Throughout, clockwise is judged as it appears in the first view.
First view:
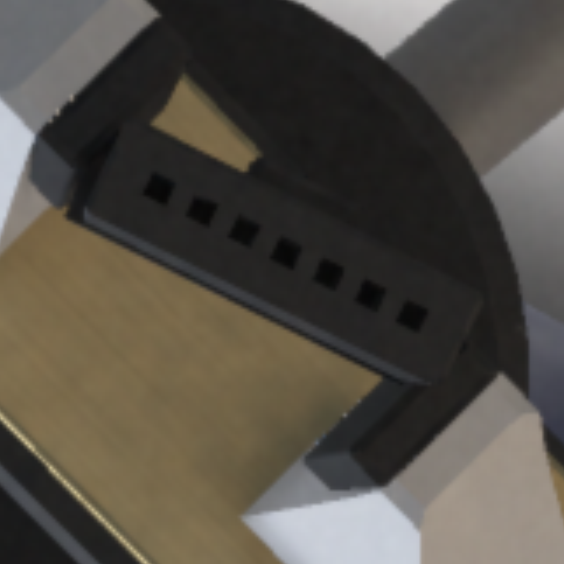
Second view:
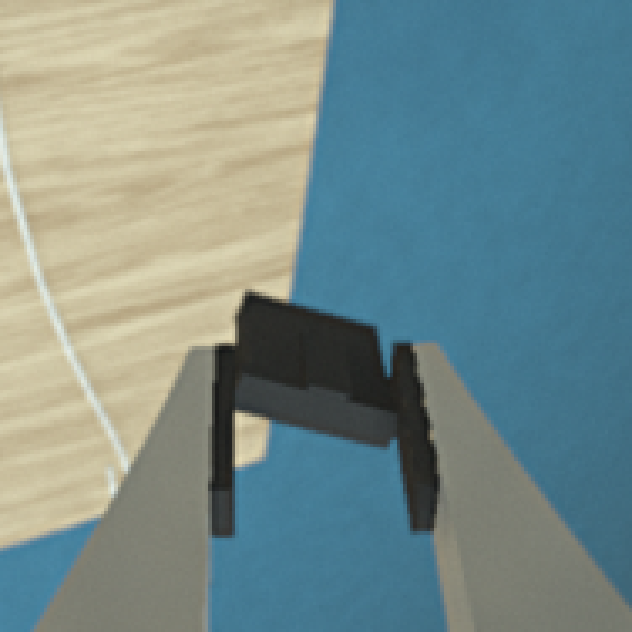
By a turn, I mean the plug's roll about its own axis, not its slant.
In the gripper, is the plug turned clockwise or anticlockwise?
Anticlockwise

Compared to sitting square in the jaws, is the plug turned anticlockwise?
Yes
